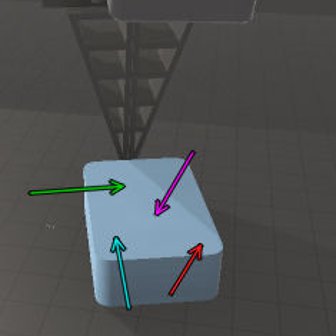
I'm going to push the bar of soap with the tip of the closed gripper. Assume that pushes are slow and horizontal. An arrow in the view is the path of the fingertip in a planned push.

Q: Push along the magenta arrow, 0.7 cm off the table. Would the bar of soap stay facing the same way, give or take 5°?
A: Yes
